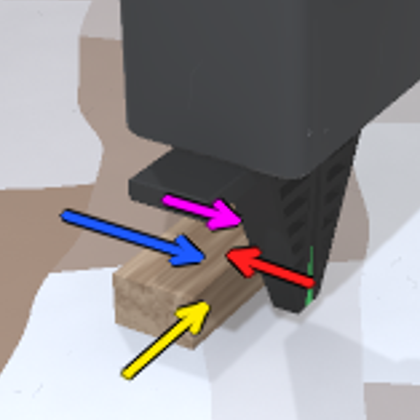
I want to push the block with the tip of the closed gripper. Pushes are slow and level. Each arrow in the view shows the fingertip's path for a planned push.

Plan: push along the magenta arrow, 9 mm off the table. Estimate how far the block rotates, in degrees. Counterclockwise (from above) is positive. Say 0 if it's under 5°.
-18
